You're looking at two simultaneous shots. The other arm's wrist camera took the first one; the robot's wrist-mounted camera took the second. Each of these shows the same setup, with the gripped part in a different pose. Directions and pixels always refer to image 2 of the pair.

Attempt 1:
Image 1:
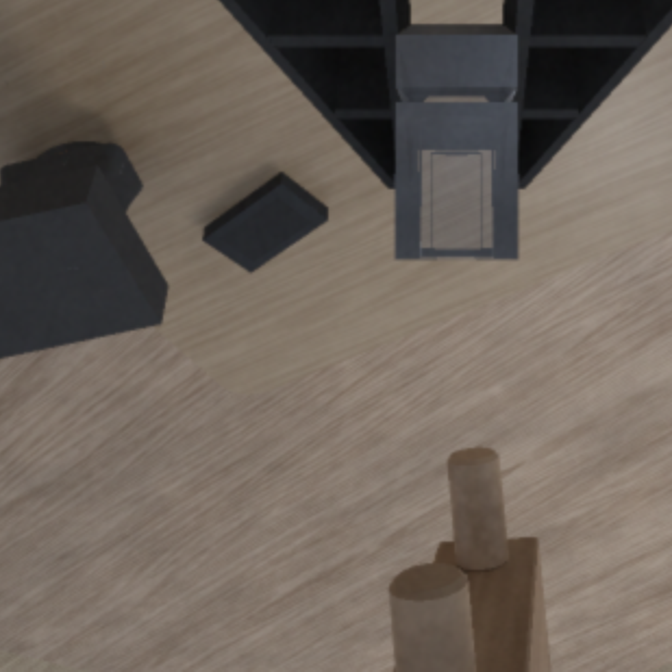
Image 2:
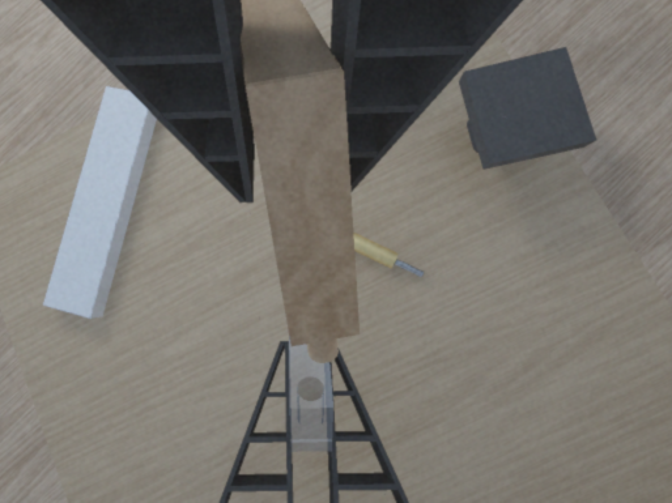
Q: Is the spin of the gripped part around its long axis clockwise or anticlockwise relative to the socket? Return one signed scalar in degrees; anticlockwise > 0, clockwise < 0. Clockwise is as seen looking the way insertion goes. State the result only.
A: 7
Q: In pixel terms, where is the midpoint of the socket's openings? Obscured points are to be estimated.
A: [307, 332]
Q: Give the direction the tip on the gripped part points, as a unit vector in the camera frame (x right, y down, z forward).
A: [0.13, 0.82, 0.56]

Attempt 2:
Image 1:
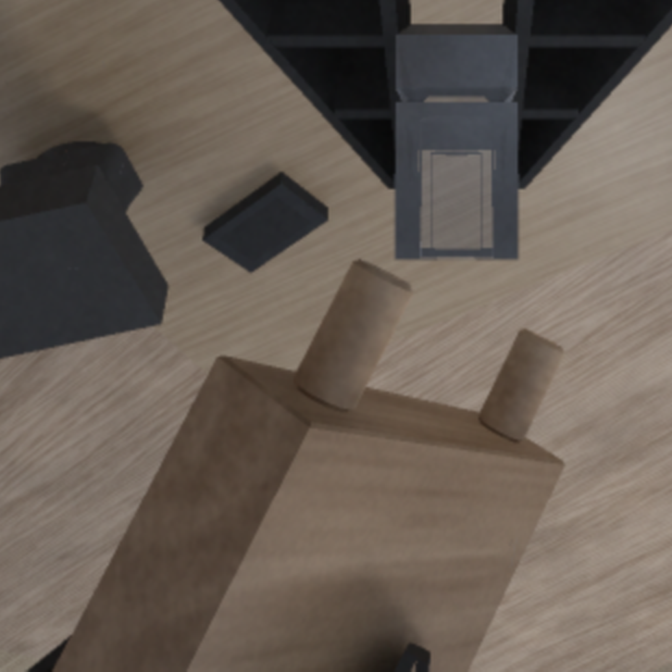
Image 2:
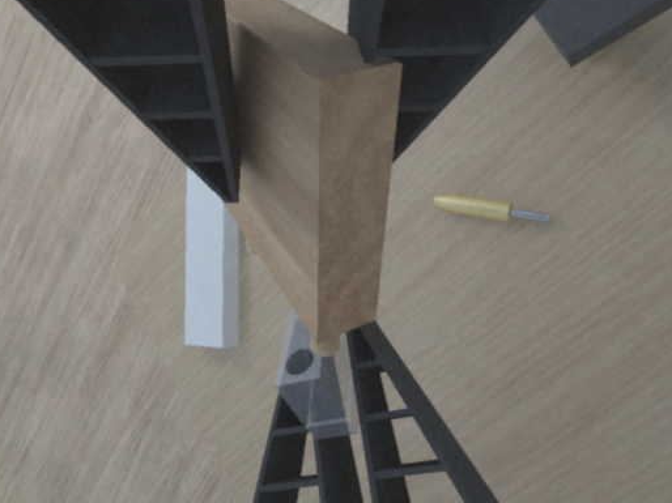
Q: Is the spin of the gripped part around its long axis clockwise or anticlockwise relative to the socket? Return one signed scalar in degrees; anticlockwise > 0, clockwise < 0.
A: 34
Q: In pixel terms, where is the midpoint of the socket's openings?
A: [308, 302]
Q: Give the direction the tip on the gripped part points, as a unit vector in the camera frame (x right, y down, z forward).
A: [0.04, 0.82, 0.57]

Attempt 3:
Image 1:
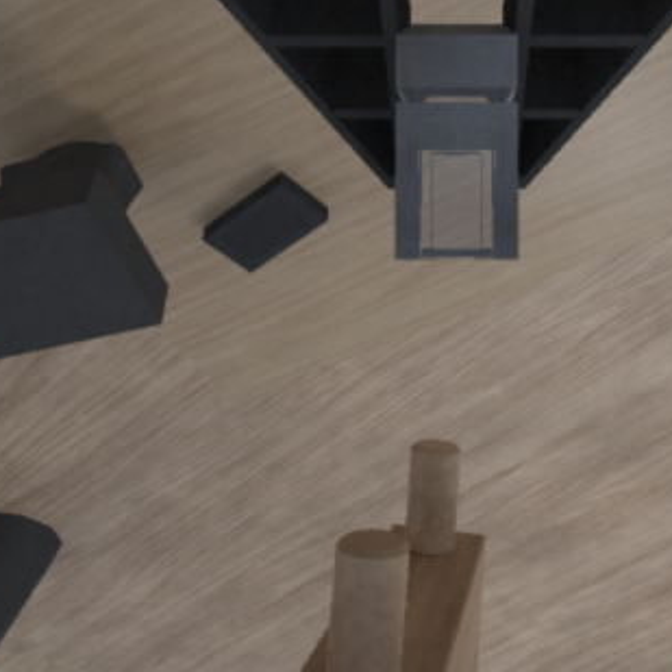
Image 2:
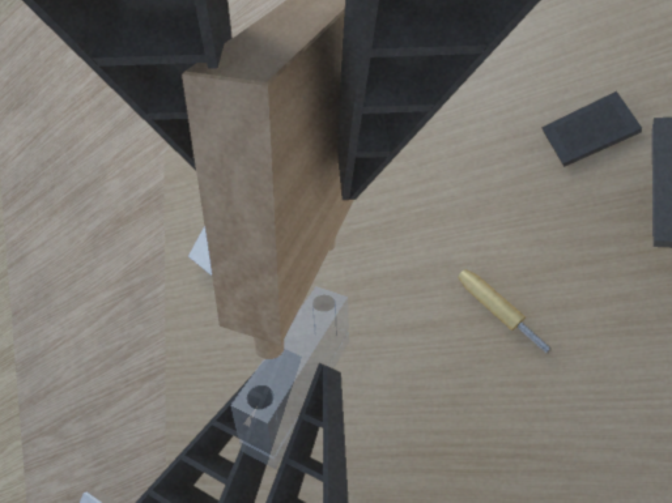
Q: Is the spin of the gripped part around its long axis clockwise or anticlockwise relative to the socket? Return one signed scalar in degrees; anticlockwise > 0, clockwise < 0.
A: 8
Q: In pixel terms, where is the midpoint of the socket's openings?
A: [294, 345]
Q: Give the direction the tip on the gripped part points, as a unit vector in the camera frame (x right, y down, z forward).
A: [0.04, 0.82, 0.57]

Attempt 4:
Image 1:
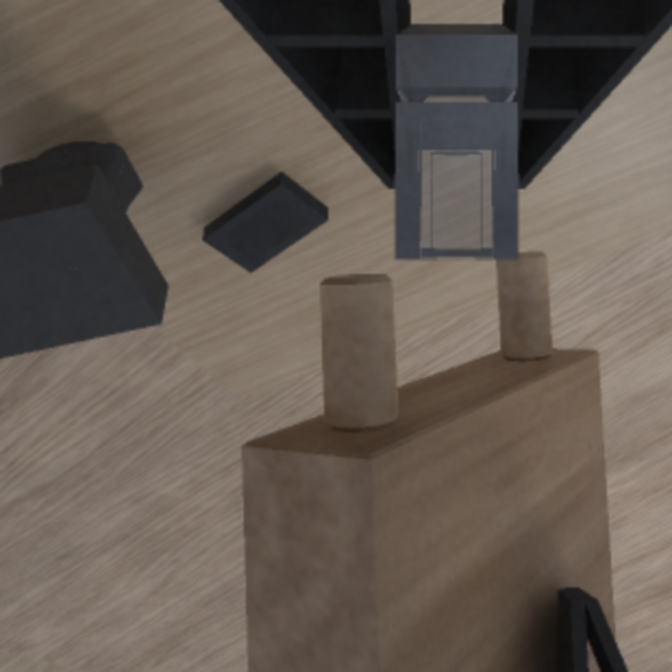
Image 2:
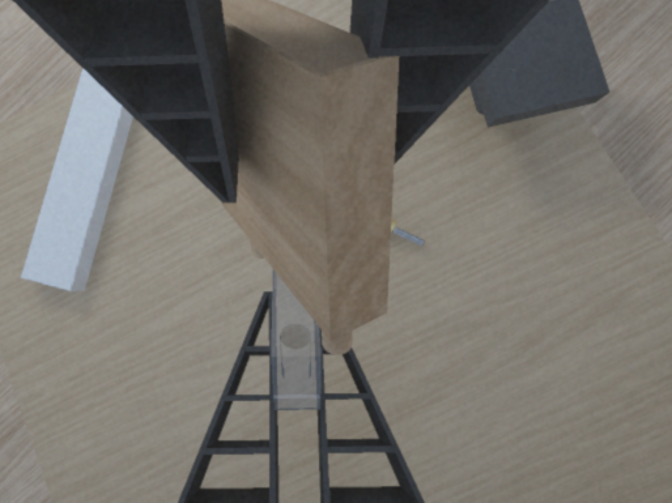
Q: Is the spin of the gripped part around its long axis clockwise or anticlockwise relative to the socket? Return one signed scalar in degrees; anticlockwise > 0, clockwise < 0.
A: 28
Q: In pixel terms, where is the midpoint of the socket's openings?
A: [294, 278]
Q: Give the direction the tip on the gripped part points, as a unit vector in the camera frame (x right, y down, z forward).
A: [0.08, 0.83, 0.56]
